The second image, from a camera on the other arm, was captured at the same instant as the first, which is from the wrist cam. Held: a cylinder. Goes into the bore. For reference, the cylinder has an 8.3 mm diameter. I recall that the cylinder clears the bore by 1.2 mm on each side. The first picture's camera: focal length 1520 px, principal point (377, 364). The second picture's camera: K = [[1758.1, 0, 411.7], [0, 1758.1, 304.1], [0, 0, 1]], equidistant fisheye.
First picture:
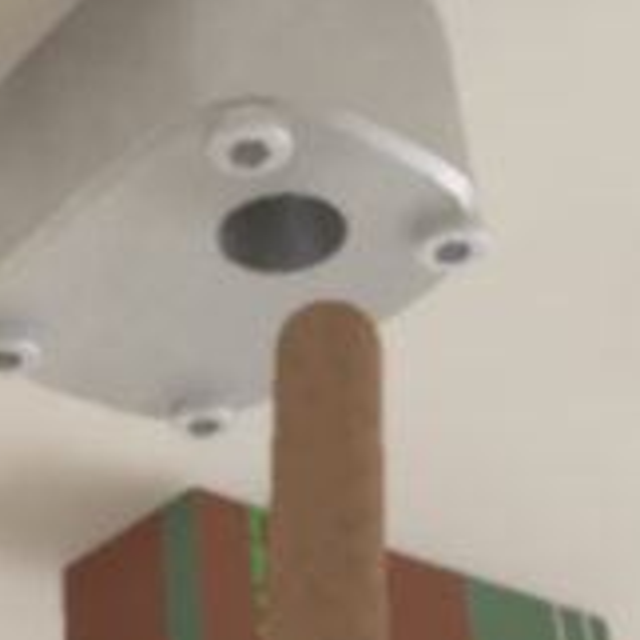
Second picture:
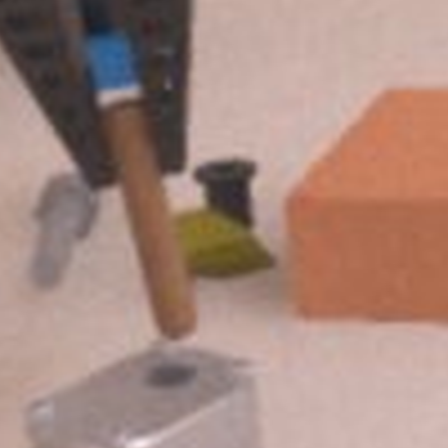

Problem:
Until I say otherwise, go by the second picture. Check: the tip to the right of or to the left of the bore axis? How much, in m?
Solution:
right, 0.003 m
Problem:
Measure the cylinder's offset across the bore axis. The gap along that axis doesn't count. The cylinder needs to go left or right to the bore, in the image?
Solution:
Left
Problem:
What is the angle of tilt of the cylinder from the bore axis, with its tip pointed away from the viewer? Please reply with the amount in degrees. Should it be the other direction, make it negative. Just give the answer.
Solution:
-2
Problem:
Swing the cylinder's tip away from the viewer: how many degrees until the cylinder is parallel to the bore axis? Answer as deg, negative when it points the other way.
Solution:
+2
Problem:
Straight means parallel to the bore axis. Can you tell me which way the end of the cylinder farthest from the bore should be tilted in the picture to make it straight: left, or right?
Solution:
Right
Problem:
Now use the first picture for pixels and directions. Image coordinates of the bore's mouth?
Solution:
(282, 234)
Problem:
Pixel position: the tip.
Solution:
(329, 309)
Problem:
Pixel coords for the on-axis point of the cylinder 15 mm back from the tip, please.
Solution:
(327, 480)
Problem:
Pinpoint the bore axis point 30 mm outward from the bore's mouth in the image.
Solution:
(318, 579)
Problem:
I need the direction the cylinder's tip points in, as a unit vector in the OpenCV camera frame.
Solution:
[-0.01, -0.84, 0.54]
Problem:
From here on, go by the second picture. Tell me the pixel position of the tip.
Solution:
(180, 337)
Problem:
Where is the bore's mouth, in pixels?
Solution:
(170, 375)
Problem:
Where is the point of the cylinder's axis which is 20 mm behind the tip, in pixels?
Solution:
(156, 241)
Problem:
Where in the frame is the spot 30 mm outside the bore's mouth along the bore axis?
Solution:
(149, 230)
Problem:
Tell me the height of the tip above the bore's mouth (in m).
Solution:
0.008 m
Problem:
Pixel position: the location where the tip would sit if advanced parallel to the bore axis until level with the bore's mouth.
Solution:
(185, 373)
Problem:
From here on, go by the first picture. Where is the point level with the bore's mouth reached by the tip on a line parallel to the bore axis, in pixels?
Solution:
(319, 229)
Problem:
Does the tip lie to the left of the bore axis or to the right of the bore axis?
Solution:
right
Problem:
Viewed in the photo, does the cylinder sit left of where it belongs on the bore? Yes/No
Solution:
No
